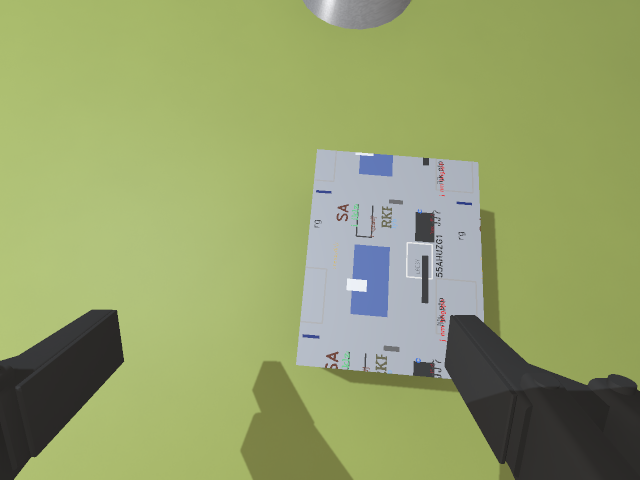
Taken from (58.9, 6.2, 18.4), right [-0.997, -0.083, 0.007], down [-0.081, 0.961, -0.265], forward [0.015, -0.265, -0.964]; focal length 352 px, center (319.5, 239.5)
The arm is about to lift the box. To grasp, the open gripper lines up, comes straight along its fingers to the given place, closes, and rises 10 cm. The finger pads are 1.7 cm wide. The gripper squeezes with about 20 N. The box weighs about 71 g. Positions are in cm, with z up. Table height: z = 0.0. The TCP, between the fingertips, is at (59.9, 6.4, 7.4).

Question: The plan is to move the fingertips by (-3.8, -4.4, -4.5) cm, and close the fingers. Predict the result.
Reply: It's held firmly, and lifts cleanly.

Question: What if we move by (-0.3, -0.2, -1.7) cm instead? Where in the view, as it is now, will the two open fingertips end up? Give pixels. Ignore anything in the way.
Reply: (158, 330) and (439, 335)

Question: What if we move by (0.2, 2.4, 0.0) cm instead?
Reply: (92, 424) and (439, 429)

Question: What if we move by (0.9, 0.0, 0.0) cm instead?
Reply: (92, 333) and (417, 338)

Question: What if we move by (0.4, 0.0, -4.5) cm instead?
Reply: (168, 335) and (400, 339)

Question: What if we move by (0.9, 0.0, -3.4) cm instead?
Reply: (144, 334) and (392, 337)

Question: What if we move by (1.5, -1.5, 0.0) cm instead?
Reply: (85, 283) and (398, 288)

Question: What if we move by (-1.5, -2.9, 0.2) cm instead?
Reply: (186, 244) and (495, 248)
